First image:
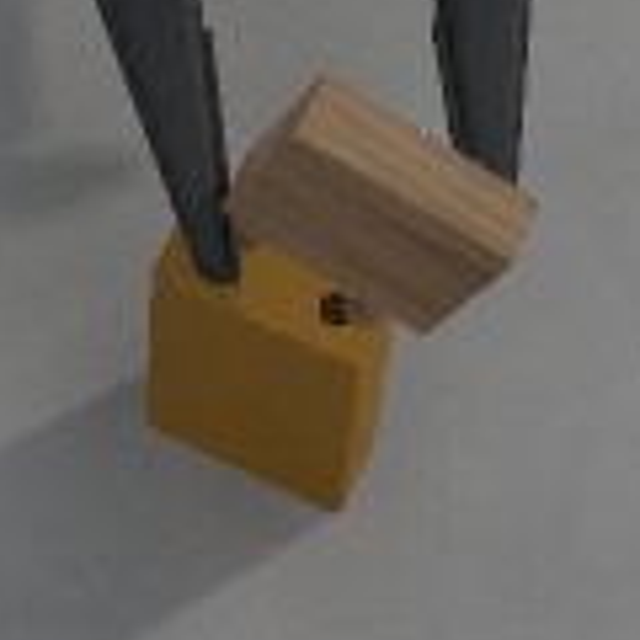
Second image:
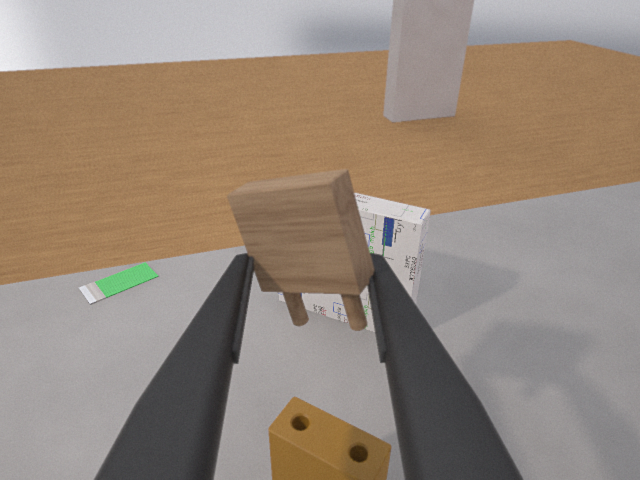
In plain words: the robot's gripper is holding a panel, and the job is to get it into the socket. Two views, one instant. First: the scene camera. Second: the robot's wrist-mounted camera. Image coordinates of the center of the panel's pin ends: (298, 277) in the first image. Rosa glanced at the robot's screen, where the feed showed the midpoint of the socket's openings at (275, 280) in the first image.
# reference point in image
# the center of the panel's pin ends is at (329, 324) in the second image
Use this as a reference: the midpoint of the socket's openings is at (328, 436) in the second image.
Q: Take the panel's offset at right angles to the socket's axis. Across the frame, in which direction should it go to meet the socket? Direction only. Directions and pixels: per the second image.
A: right
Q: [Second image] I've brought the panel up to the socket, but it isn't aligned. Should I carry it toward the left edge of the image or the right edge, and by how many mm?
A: The right edge, 1.1 mm
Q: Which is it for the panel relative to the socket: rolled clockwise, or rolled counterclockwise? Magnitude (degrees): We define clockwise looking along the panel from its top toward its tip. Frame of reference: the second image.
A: counterclockwise, 2.6°
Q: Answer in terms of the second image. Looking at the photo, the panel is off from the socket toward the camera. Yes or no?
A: No
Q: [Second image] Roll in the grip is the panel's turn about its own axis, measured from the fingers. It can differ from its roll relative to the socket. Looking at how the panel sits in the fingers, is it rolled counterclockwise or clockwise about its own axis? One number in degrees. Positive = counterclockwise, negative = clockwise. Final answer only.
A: -30.5
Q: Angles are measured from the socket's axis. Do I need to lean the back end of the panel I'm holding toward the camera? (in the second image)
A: Yes.
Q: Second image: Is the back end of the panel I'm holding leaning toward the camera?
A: No.
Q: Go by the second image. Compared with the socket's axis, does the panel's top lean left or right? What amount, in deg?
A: left, 16.6°
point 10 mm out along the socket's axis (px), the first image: (278, 251)
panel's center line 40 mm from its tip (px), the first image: (394, 190)
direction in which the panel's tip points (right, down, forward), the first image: [-0.30, 0.48, 0.83]
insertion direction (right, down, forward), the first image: [-0.01, 0.64, 0.77]
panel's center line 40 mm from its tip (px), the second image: (294, 212)
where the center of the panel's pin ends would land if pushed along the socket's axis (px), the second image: (327, 393)
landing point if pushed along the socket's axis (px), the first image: (287, 377)
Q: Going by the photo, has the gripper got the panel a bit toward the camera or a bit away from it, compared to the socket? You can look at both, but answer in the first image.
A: A bit toward the camera, 17.5 mm.
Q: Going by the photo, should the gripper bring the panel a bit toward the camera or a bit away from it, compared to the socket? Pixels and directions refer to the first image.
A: A bit away from the camera, 17.5 mm.
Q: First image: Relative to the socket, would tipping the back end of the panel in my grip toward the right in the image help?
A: No
